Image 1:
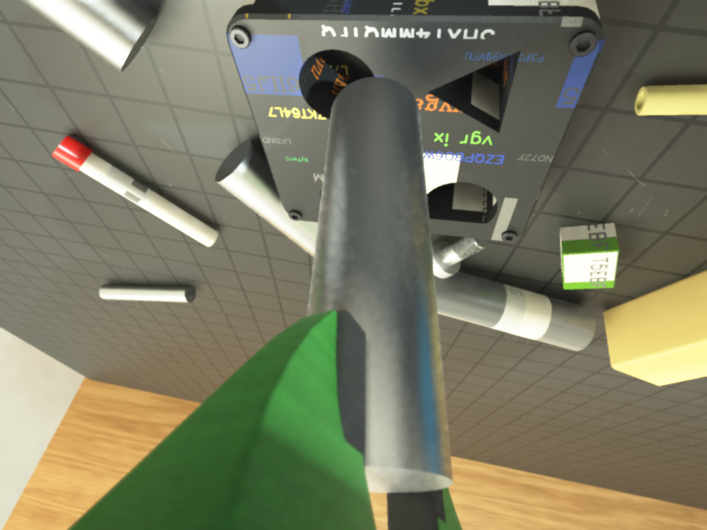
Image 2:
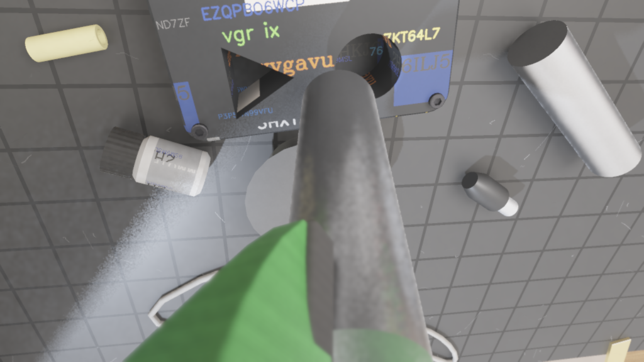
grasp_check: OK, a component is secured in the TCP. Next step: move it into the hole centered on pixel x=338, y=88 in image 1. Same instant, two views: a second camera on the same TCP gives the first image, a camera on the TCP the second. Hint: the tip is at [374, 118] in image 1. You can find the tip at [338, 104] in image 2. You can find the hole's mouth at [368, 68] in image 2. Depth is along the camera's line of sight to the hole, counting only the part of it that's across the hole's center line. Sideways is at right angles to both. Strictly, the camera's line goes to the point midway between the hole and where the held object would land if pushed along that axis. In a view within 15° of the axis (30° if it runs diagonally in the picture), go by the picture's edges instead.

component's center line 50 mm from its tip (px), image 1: [372, 272]
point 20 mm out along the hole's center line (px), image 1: [323, 131]
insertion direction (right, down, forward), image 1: [0.19, -0.83, 0.53]
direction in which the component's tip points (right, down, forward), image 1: [0.04, -0.81, 0.59]
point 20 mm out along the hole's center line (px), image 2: [383, 89]
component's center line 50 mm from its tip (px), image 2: [344, 207]
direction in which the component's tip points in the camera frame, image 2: [0.01, -0.60, 0.80]
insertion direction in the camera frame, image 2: [-0.14, -0.55, 0.83]
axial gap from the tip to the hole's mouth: 18.2 mm
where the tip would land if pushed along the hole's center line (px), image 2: [329, 84]
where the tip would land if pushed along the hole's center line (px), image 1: [384, 77]
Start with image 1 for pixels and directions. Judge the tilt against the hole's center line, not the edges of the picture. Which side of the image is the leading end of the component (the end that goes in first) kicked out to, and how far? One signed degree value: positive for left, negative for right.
7.5°
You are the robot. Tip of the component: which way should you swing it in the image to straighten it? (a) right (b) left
a
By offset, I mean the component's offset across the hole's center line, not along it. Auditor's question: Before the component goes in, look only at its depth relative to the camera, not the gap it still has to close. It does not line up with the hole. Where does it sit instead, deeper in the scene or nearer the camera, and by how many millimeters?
Nearer the camera, 8.5 mm
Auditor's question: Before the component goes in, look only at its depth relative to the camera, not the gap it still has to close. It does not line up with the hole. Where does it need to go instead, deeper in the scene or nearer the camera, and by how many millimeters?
Deeper in the scene, 8.5 mm
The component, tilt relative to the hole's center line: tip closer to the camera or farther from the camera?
farther
